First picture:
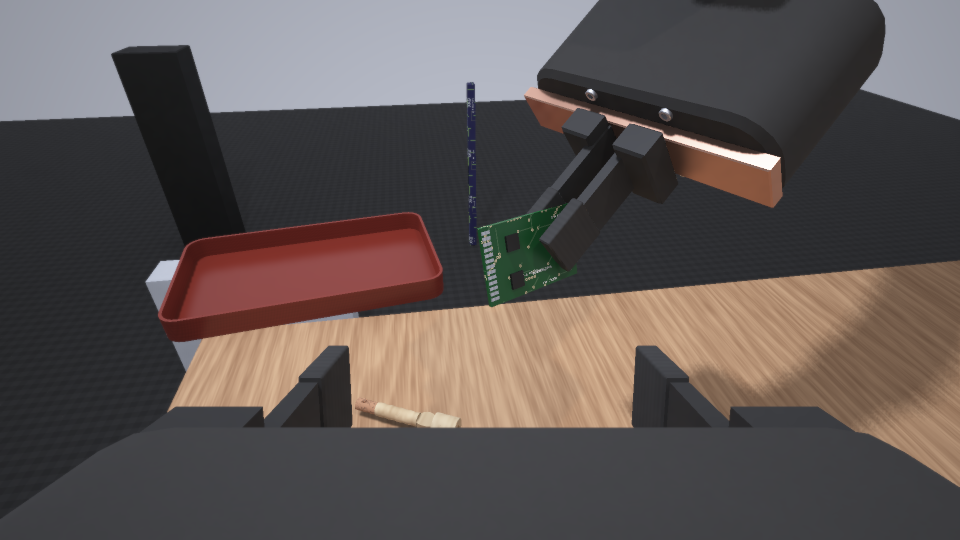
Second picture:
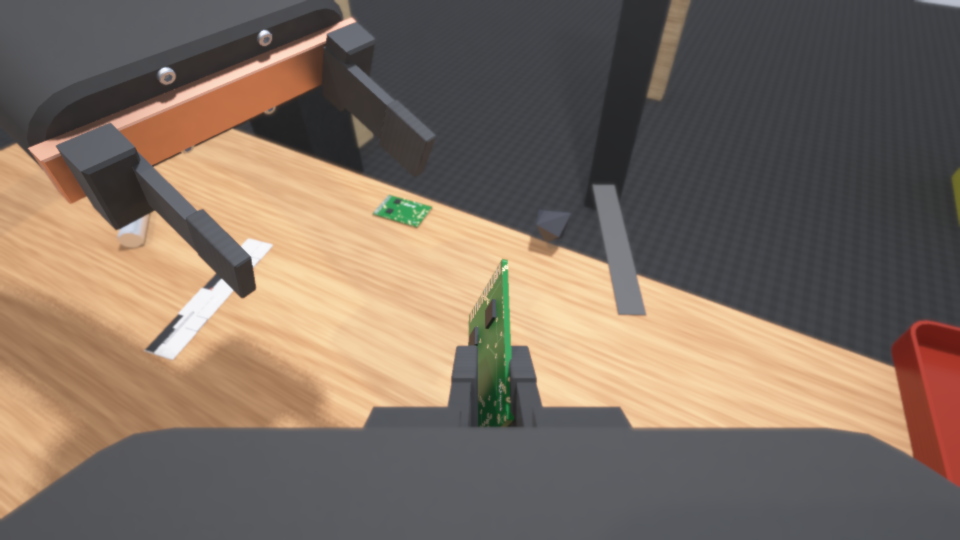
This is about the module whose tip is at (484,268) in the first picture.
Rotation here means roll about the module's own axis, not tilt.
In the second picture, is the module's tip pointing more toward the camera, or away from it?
Away
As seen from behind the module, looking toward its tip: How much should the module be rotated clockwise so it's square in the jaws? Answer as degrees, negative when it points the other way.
-19
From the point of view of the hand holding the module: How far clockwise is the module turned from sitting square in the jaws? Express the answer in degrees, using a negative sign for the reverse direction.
19
